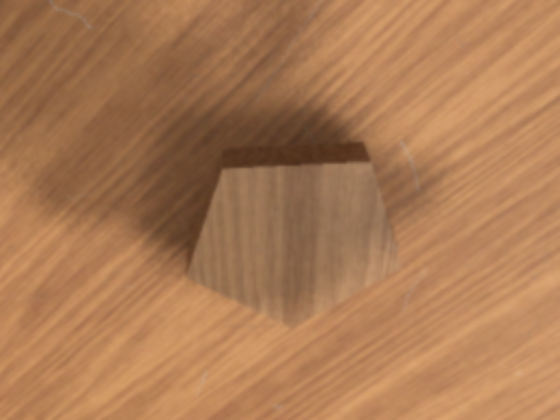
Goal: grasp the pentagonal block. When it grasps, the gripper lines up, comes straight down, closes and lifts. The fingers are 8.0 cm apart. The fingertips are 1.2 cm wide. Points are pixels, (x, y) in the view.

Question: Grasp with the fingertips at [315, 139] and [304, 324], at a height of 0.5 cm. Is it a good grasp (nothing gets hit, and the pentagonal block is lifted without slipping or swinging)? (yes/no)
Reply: yes
